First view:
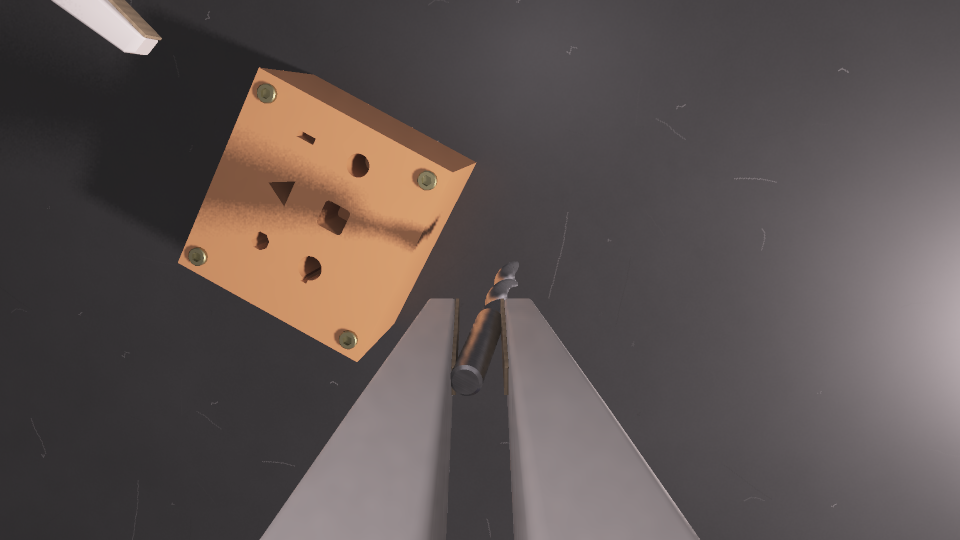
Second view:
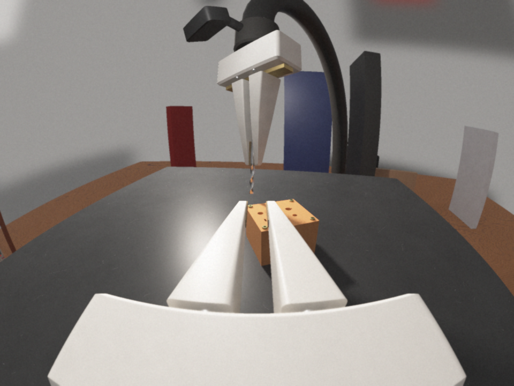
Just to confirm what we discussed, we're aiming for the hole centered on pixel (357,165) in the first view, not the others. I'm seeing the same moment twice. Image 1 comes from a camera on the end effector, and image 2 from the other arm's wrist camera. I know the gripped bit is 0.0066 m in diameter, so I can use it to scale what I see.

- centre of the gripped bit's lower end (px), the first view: (511, 270)
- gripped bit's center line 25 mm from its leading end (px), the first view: (499, 298)
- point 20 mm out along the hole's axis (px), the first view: (335, 170)
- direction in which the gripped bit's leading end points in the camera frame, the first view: [0.16, -0.29, 0.94]
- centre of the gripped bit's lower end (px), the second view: (251, 193)
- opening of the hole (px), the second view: (260, 213)
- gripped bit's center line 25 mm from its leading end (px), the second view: (252, 175)
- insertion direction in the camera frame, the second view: [0.01, 0.93, 0.36]
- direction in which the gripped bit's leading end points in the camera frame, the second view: [-0.06, 0.95, 0.30]
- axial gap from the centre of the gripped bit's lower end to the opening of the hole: 3.9 mm
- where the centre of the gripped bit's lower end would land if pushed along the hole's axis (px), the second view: (251, 196)
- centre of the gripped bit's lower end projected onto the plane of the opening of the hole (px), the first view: (512, 267)
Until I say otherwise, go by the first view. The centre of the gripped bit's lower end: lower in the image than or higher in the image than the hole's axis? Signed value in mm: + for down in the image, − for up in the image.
29.3
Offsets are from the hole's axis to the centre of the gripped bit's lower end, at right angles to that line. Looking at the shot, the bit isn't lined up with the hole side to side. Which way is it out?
Right
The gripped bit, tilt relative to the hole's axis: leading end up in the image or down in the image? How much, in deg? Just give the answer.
5° up
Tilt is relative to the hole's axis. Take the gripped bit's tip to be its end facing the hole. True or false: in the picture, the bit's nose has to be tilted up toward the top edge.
False
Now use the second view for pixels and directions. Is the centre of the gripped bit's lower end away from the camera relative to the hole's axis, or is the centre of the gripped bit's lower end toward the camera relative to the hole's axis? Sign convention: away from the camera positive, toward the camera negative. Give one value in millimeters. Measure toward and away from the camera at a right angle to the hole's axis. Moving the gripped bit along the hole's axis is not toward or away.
53.5
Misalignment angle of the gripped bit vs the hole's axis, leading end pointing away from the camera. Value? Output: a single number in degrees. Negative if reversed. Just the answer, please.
-3
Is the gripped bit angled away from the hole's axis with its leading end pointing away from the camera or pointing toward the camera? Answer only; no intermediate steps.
toward
